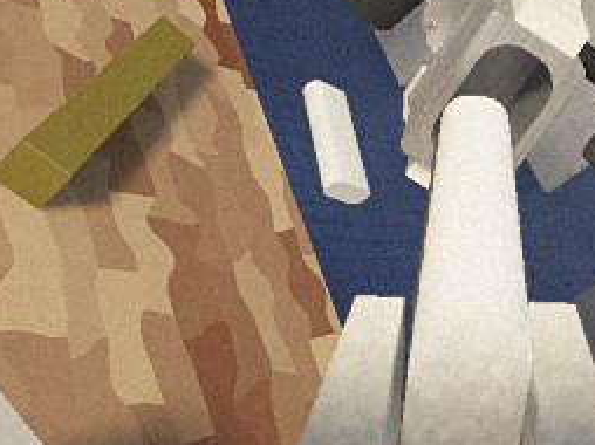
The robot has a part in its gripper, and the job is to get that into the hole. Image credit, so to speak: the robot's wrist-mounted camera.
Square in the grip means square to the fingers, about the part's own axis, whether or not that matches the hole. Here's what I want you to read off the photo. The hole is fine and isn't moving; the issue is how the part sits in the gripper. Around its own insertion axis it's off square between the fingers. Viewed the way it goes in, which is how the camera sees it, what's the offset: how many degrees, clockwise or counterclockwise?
4.4 degrees clockwise

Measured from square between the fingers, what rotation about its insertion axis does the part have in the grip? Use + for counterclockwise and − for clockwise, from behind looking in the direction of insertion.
-4.4°

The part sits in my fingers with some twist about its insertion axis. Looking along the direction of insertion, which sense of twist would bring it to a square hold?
Counterclockwise

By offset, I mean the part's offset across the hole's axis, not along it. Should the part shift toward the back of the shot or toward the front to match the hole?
Toward the front

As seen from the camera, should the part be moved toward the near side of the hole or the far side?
near

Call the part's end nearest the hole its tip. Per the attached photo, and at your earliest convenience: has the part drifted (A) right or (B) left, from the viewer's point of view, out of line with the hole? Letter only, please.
B

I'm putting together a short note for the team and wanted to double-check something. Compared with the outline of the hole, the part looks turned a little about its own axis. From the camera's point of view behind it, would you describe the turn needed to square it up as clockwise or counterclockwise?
Clockwise

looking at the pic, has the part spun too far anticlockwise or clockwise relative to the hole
anticlockwise

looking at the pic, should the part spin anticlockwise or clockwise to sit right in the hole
clockwise
